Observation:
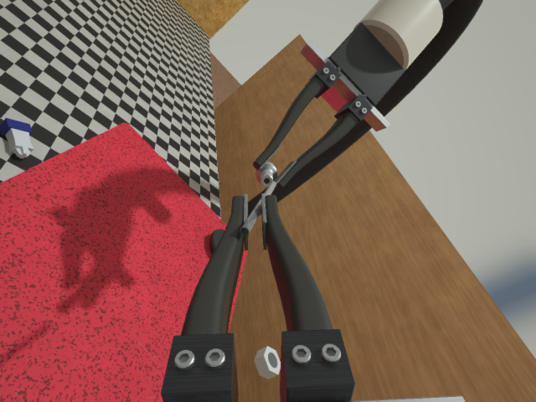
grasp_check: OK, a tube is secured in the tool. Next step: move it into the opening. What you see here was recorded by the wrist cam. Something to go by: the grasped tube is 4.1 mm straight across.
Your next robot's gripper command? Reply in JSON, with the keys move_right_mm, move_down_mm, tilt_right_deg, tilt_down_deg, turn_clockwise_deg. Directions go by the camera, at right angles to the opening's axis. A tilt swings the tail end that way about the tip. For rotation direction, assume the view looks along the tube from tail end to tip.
{"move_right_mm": -5.2, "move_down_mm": -0.5, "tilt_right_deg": 8, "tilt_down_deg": 0, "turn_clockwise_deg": 0}

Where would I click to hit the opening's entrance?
(266, 180)

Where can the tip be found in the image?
(273, 184)

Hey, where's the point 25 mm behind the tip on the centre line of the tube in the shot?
(269, 190)

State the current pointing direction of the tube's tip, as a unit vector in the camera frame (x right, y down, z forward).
[0.12, -0.22, 0.97]

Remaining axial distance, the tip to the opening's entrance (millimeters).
Unclear from nearly end-on: probably 0 to 20 mm. A look from the side would help.

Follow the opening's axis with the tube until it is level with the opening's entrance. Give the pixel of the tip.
(273, 181)

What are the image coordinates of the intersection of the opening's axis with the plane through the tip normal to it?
(266, 183)

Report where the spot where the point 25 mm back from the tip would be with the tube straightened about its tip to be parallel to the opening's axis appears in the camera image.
(274, 190)
